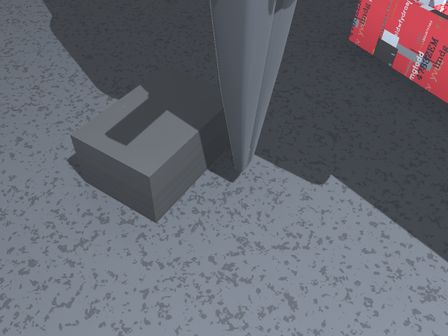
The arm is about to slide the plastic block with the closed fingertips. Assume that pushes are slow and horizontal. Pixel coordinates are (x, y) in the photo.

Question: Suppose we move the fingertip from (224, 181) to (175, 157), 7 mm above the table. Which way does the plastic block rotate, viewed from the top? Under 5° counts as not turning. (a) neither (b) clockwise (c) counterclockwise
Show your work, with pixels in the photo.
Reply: In the photo, it goes mostly left.
The center of mass is at (161, 137). Projected to the push's height, it's at (163, 151).
The push's line passes through the center of mass.
Pushing left, through the center of mass, slides it with almost no turn.
Answer: a
